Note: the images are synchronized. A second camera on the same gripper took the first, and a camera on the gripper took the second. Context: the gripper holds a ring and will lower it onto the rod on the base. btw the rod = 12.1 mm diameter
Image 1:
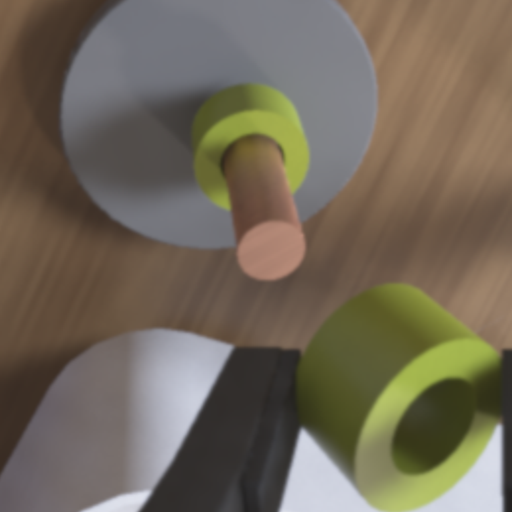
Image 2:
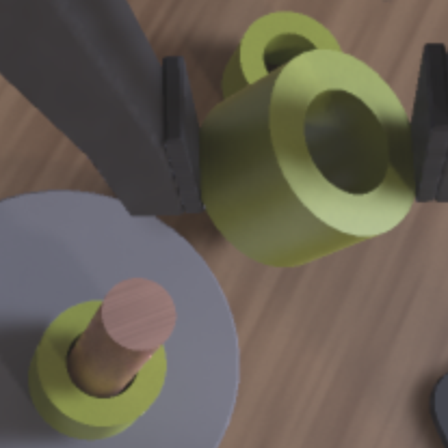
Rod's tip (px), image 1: (271, 250)
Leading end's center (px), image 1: (368, 362)
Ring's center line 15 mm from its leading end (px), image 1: (430, 422)
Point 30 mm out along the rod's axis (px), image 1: (293, 353)
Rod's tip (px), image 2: (139, 313)
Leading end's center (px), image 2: (268, 180)
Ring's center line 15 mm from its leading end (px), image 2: (342, 143)
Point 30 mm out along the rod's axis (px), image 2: (179, 259)
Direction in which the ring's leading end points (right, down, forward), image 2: [-0.61, 0.25, 0.75]
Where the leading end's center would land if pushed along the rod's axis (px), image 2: (192, 274)
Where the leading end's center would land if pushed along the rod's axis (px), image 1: (318, 208)
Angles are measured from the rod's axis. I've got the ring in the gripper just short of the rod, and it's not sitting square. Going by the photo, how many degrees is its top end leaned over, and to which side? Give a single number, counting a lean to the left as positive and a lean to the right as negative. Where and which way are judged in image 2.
-20.9°
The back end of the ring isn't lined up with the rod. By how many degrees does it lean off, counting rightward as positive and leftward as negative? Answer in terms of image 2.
+20.9°
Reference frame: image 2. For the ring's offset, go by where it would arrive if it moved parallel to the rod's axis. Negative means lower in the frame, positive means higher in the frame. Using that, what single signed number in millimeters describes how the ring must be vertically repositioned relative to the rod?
-7.5 mm
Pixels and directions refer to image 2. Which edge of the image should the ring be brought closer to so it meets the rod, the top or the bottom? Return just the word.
bottom
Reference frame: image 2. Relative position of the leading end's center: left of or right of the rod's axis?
Right
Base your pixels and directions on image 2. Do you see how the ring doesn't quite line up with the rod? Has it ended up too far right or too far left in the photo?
It's ended up too far right.
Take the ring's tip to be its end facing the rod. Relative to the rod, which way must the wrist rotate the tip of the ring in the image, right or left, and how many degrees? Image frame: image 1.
Right, 20.6 degrees
